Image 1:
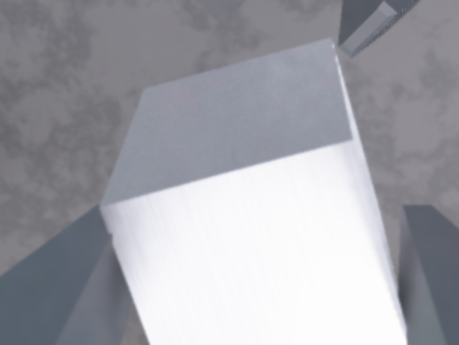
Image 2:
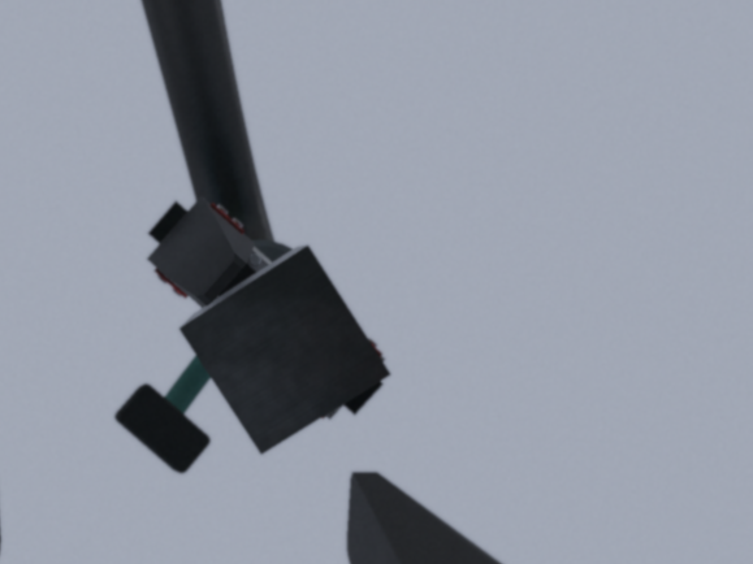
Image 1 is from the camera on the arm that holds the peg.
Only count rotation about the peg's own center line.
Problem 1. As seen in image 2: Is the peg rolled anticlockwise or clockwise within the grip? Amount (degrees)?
Clockwise, 16°
